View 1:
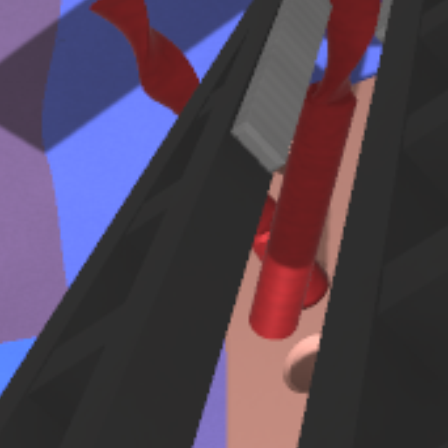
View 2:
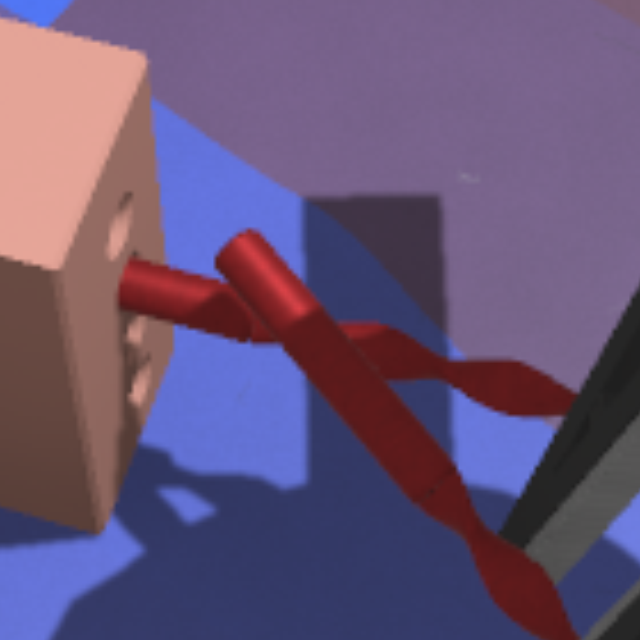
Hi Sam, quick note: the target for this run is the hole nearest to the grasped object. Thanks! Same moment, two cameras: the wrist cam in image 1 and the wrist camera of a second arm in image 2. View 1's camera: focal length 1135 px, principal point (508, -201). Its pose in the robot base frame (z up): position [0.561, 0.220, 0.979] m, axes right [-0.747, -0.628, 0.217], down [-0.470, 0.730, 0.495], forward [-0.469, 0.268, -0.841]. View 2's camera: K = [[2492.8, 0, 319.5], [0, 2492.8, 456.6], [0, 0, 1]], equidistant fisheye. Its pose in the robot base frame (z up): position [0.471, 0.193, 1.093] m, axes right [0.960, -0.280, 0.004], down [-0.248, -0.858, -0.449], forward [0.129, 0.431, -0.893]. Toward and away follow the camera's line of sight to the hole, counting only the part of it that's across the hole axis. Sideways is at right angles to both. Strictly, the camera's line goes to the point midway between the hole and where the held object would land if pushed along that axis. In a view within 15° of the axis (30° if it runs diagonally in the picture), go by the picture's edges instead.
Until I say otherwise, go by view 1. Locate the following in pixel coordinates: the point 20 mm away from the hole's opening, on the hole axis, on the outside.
(238, 260)

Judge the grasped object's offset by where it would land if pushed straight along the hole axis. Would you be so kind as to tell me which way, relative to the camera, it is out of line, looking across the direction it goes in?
Toward the camera

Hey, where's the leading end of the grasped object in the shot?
(272, 324)

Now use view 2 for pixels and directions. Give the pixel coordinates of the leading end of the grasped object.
(233, 245)

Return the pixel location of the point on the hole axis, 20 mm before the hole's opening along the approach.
(329, 282)

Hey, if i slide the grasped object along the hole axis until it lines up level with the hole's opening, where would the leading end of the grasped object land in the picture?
(119, 215)

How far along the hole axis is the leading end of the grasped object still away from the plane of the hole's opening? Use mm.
10.9 mm

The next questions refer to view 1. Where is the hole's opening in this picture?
(311, 363)

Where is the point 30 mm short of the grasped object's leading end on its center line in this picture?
(333, 85)

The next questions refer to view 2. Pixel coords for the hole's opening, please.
(120, 226)

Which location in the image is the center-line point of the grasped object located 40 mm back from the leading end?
(517, 583)

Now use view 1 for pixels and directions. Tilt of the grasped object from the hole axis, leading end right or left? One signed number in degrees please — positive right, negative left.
-34

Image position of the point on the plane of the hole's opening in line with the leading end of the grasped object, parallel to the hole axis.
(311, 378)

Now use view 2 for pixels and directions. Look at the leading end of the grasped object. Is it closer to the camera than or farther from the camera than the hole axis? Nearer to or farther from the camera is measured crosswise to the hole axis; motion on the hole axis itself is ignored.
Closer

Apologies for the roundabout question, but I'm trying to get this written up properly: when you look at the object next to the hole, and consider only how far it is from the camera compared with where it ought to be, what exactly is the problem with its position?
It's too close to the camera

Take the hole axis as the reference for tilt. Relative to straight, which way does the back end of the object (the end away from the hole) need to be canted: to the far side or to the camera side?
Far side

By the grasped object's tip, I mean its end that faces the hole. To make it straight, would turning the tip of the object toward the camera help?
Yes
